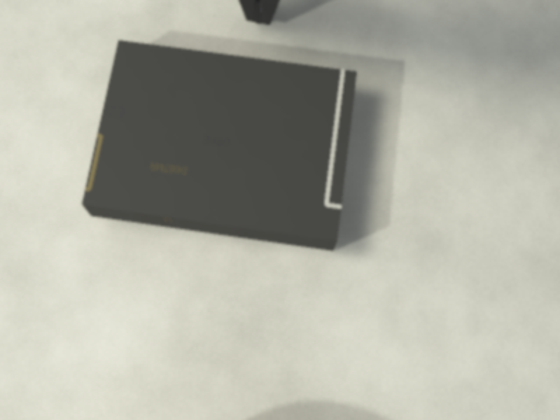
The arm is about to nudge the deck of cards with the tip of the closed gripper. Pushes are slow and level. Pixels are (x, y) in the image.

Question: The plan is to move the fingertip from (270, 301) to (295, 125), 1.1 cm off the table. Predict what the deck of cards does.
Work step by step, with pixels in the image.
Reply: In the image, it goes mostly up.
The center of mass is at (224, 143).
The push's line passes right of the center of mass.
Pushing up, right of the center of mass, turns it counterclockwise.
Answer: It slides, and turns counterclockwise by about 40° (seen from above).
